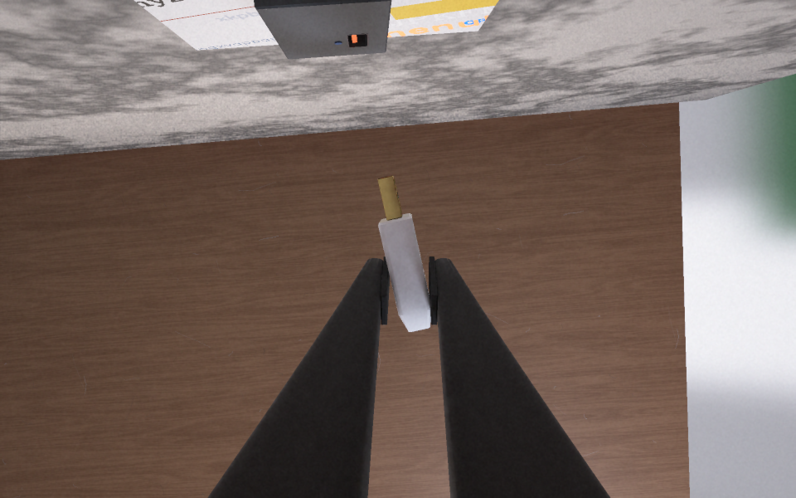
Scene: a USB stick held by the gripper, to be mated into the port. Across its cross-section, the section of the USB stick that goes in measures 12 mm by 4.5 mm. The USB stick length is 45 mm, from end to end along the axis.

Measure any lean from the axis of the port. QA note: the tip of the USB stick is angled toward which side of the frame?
Left
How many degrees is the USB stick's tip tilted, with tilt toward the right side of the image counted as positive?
-8°
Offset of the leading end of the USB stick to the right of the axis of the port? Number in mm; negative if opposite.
4
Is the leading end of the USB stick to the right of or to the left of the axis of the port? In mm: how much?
4 mm right
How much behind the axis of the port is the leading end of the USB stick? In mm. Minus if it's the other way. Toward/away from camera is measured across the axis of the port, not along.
3
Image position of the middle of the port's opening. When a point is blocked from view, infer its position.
(357, 40)
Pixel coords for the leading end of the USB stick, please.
(385, 177)
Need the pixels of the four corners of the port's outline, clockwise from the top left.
(347, 35), (367, 33), (367, 46), (349, 47)
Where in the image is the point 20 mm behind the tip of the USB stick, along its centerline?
(401, 244)
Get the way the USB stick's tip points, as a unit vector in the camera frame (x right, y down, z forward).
[-0.22, -0.97, -0.12]
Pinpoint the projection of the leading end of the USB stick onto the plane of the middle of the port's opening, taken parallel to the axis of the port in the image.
(374, 42)
